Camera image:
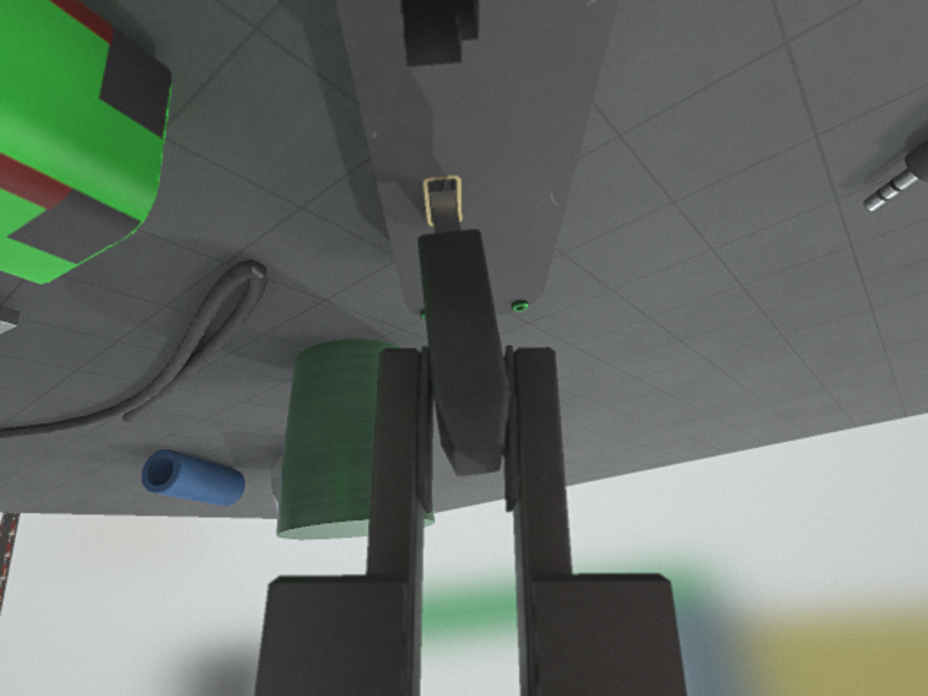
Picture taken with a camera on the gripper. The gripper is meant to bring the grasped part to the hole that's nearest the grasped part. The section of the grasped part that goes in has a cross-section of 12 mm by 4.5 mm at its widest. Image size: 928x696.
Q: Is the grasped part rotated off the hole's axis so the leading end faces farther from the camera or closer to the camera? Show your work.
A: If it were straight, the grasped part would be seen about 54° from end-on
It's seen about 46° from end-on
Its back end leans 54 - 46 = 8° closer to the camera, so its leading end points farther from the camera
So: farther

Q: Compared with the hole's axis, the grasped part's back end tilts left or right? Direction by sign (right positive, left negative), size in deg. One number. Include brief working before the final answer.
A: Leading end at [443, 214]
30 mm back along its center line: [463, 355]
If it were straight, that would be at [459, 366]
The difference has a component of 5.2 px right
At about 6.26 px/mm, that's 5.2 / 6.26 = 0.8 mm
Its back end leans asin(0.8 / 30) = 2° that way, so its leading end points left
So: +2

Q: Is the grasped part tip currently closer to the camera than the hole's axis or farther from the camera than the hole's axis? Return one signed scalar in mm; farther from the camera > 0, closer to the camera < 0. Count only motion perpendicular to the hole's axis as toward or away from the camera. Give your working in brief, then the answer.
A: Leading end at [443, 214], hole at [443, 202]
Gap along the axis ≈ 1.0 mm
Pushed straight in, it lands at [443, 209]
Its miss has a component of 7.6 px farther from the camera
Scale that way ≈ 3.38 px/mm
Offset = 7.6 / 3.38 = 2.2 mm
So: +2.2

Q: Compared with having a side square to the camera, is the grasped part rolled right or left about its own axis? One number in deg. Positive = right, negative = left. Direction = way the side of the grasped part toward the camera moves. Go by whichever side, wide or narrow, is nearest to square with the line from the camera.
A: +3
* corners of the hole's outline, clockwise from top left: [426, 180], [457, 177], [458, 221], [431, 224]
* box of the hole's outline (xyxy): [426, 177, 458, 224]
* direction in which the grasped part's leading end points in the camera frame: [-0.12, -0.85, 0.51]
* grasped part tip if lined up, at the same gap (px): [443, 206]
